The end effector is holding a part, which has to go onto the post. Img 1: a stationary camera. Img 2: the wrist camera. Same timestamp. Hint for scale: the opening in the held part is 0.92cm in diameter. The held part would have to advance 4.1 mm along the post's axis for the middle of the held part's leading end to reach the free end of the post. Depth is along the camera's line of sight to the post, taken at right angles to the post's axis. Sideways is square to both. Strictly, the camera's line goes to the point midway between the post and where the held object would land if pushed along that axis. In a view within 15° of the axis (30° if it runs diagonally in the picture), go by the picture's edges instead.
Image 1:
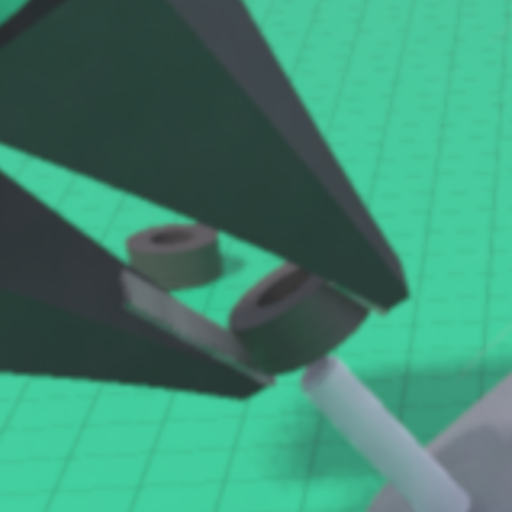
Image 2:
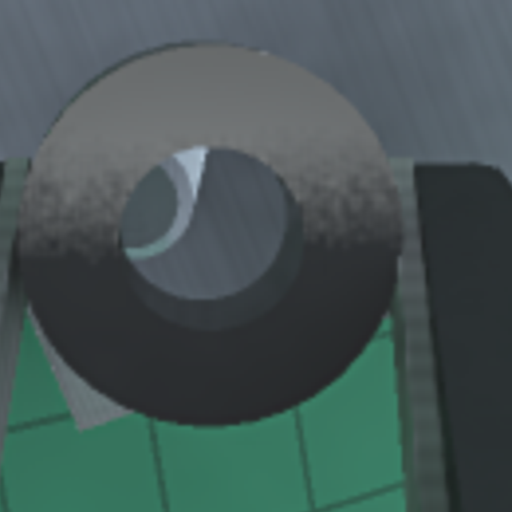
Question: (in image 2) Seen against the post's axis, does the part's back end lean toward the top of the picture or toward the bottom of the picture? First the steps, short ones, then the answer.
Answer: Leading end at (202, 216)
10 mm back along its center line: (213, 244)
If it were straight, that would be at (192, 263)
The difference has a component of 18.8 px toward the top of the picture
At about 19.9 px/mm, that's 18.8 / 19.9 = 0.9 mm
Its back end leans asin(0.9 / 10) = 5° that way, so its leading end points toward the bottom of the picture
Final answer: up
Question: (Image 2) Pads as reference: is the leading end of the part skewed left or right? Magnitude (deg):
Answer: 6° left
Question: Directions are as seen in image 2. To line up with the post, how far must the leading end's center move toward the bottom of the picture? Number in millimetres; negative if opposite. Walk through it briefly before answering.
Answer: Leading end at (202, 216), post at (130, 202)
Gap along the axis ≈ 4.1 mm
Pushed straight on, it lands at (205, 200)
Its miss has a component of 2.2 px toward the top of the picture
Scale that way ≈ 17.06 px/mm
Offset = 2.2 / 17.06 = 0.1 mm
Final answer: +0.1
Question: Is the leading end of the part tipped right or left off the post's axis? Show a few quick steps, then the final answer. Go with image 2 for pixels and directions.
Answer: Leading end at (202, 216)
10 mm back along its center line: (213, 244)
If it were straight, that would be at (192, 263)
The difference has a component of 21.3 px right
At about 20.58 px/mm, that's 21.3 / 20.58 = 1.0 mm
Its back end leans asin(1.0 / 10) = 6° that way, so its leading end points left
Final answer: left
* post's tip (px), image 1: (314, 370)
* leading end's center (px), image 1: (318, 334)
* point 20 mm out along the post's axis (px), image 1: (217, 269)
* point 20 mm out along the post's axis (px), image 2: (91, 299)
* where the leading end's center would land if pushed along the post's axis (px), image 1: (337, 355)
